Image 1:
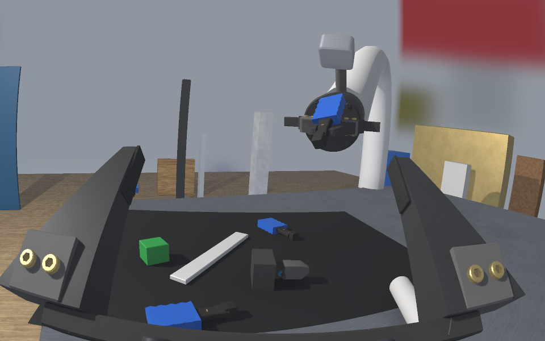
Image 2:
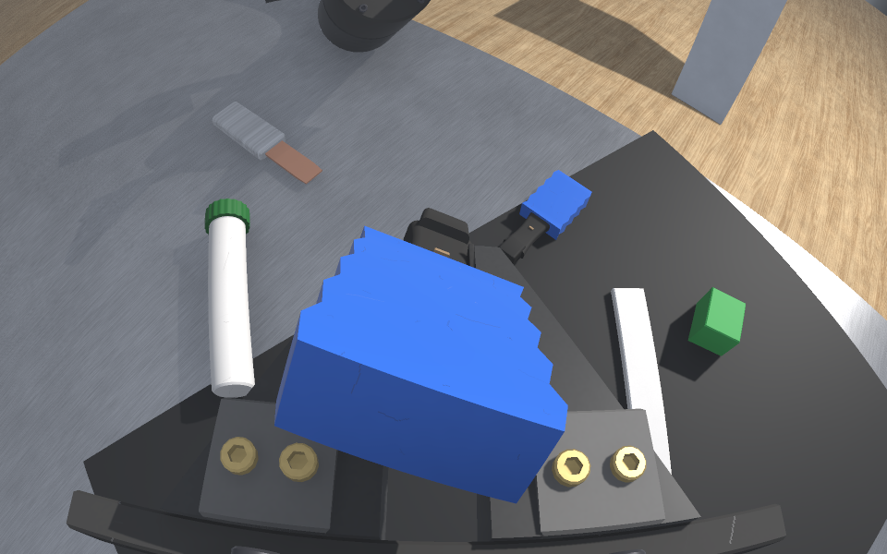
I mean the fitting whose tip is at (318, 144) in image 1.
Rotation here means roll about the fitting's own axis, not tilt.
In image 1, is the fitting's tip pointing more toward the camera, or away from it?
toward
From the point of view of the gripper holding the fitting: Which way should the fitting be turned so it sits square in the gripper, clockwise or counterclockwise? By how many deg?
18.8° counterclockwise
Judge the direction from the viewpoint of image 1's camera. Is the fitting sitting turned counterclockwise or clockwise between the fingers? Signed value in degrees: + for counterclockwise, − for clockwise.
18.8
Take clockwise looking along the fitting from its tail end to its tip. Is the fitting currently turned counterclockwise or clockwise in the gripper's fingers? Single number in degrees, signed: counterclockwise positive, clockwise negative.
-18.8
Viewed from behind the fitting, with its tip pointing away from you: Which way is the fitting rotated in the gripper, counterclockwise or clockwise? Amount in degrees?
18.8° clockwise
